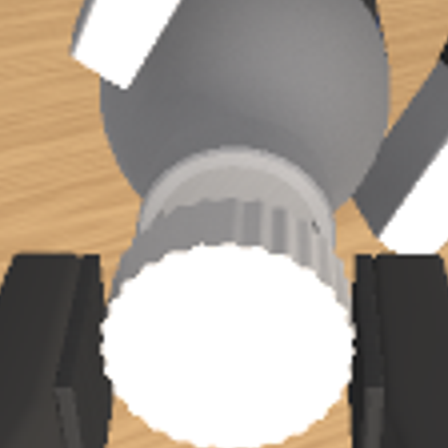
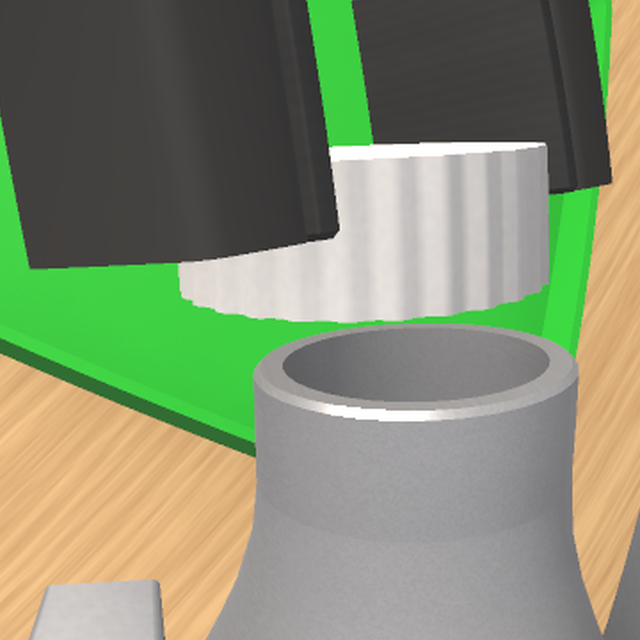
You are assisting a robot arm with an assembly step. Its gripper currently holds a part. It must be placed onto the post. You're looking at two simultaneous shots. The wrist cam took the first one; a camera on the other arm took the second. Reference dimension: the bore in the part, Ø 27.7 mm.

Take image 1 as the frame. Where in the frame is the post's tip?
(236, 239)
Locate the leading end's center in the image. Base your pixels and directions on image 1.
(231, 302)
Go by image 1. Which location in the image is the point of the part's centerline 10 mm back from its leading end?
(228, 347)
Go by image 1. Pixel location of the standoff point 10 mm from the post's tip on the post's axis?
(233, 280)
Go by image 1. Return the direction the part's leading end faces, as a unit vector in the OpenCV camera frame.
[0.00, -0.52, 0.85]
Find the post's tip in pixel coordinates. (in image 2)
(416, 359)
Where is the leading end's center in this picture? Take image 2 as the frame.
(364, 280)
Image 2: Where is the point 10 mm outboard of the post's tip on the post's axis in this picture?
(414, 239)
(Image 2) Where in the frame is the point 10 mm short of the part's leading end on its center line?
(360, 164)
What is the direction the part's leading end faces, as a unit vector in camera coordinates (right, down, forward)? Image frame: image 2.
[0.06, 1.00, 0.07]
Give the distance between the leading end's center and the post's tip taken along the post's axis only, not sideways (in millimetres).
6.0 mm
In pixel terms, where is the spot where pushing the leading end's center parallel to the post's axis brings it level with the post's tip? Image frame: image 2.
(365, 347)
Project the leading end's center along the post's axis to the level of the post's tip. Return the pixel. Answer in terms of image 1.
(233, 277)
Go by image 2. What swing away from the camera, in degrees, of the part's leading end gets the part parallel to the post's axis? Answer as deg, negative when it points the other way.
0
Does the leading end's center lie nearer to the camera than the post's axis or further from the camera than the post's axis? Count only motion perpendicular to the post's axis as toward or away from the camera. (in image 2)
further
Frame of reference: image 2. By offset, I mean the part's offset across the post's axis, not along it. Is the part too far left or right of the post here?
left
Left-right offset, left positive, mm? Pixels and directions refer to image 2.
4.3 mm
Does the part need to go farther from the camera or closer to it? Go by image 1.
Closer to the camera, by 6.1 mm.
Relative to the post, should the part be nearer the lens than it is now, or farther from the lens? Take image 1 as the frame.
Nearer
